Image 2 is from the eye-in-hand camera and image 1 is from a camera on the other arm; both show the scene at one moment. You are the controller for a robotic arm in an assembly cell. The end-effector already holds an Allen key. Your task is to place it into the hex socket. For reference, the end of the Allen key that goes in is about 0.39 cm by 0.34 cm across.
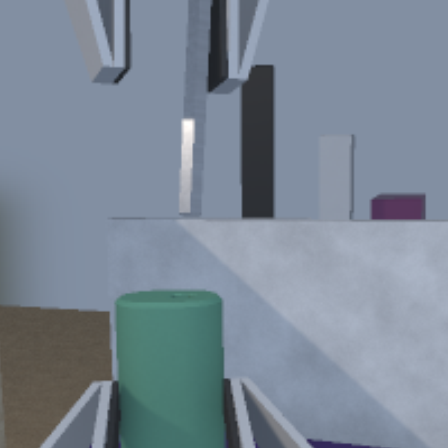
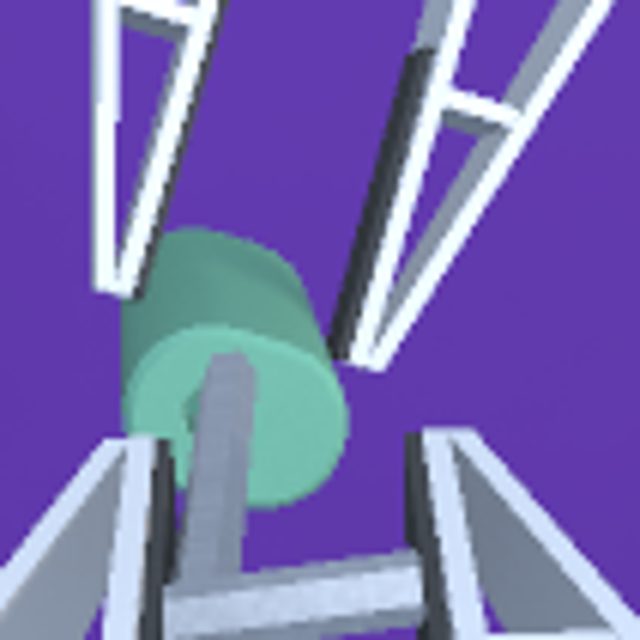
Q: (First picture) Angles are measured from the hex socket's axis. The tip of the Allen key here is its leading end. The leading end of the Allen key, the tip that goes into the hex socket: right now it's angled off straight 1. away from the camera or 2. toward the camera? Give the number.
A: 2
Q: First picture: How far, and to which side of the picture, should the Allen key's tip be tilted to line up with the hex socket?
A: 4° to the right
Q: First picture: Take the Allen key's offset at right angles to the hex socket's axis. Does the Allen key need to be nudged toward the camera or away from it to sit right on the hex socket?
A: Away from it
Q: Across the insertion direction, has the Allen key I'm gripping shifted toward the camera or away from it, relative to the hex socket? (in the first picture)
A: It has shifted toward the camera.
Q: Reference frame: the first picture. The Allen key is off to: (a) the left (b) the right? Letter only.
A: b
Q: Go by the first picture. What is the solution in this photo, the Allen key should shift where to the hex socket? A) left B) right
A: A
